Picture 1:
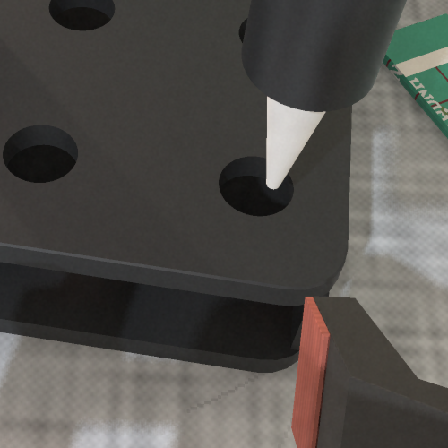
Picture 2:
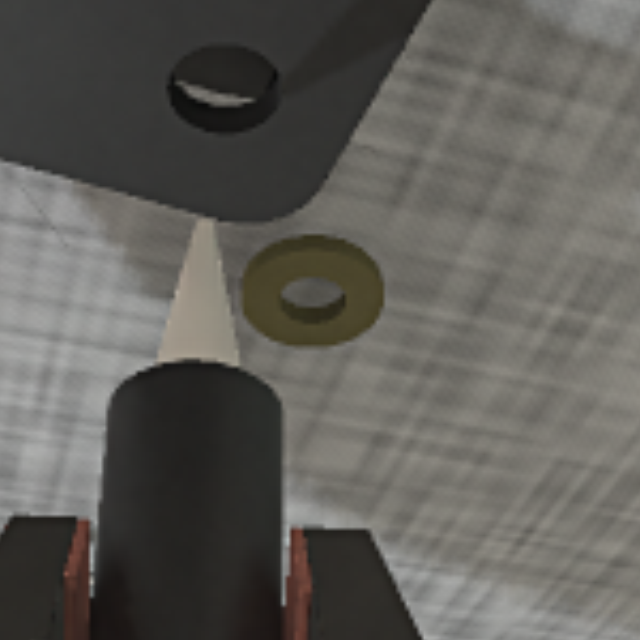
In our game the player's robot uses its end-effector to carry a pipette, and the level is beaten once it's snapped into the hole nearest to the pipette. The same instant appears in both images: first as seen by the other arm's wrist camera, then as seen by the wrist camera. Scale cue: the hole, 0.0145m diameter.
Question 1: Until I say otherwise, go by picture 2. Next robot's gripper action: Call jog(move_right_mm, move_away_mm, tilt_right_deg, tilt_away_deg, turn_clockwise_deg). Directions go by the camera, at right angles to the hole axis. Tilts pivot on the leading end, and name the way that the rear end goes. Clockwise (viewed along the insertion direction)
jog(1.9, -10.3, 0, -1, 0)
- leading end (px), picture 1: (273, 183)
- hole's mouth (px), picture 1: (256, 185)
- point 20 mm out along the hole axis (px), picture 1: (274, 114)
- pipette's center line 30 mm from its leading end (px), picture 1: (310, 57)
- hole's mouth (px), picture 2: (224, 90)
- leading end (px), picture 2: (204, 225)
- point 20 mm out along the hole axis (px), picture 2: (221, 196)
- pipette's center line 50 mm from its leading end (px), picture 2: (188, 579)
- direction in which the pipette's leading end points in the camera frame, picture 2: [0.03, -0.82, 0.57]
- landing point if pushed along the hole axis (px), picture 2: (207, 151)
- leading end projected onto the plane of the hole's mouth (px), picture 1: (260, 230)
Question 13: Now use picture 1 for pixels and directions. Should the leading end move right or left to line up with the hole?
left
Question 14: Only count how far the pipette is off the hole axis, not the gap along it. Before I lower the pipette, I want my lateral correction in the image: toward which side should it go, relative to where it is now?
The left.
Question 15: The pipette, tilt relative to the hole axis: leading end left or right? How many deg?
0°
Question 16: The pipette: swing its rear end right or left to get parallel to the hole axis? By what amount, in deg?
0°
